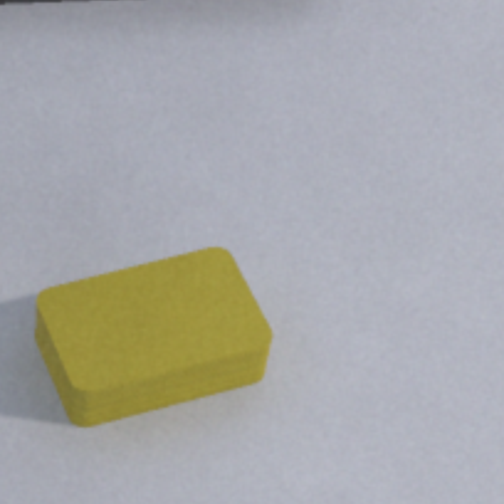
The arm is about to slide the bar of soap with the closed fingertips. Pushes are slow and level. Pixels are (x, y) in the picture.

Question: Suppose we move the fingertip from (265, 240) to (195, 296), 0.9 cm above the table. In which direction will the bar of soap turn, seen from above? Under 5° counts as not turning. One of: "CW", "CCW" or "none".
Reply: none
